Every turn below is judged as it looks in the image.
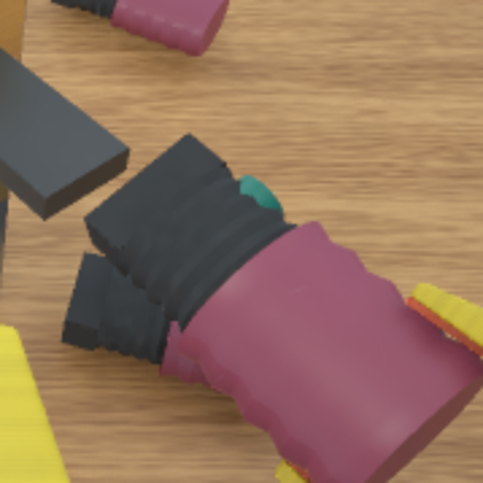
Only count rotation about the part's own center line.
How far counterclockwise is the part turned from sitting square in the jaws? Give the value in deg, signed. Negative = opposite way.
-26
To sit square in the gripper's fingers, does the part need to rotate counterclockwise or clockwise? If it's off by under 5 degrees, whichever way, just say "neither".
counterclockwise
